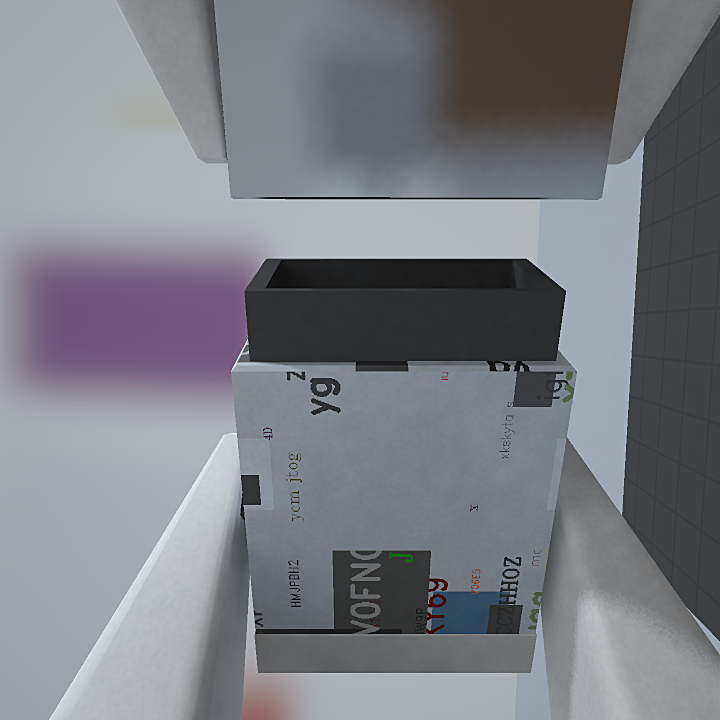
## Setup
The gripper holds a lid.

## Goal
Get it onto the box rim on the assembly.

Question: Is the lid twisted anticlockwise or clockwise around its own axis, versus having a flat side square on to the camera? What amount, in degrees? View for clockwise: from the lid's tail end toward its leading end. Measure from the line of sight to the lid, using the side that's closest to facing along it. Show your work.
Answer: Across its leading end, its midline runs from (249,189) to (570,189)
Square to the camera, that would run from (251,187) to (573,190)
So it's rolled about 4° anticlockwise
So: 4 deg anticlockwise

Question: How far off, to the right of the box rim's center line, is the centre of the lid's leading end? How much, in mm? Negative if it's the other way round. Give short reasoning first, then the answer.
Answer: Leading end at (409,189), box rim at (400,272)
Gap along the axis ≈ 11.2 mm
Pushed straight on, it lands at (406,265)
Its miss has a component of 6.2 px to the right
Scale that way ≈ 6.79 px/mm
Offset = 6.2 / 6.79 = 0.9 mm
So: 0.9

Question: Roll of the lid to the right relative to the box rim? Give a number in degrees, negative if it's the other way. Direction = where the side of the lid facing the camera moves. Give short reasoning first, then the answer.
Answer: Across its leading end, its midline runs from (249,189) to (570,189)
Matched to the box rim, that would run from (248,189) to (569,189)
So it's rolled about 1° to the left
So: -1

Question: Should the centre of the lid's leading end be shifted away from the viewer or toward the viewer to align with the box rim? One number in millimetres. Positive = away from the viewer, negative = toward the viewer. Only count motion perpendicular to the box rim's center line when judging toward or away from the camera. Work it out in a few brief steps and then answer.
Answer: Leading end at (409,189), box rim at (400,272)
Gap along the axis ≈ 11.2 mm
Pushed straight on, it lands at (406,265)
Its miss has a component of 7.2 px away from the viewer
Scale that way ≈ 1.61 px/mm
Offset = 7.2 / 1.61 = 4.5 mm
So: -4.5
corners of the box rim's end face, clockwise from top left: (266,258), (526,258), (566,291), (244,291)
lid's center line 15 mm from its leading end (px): (412,72)
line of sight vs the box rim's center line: 76 deg
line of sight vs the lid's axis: 84 deg
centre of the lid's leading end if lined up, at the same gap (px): (402,192)
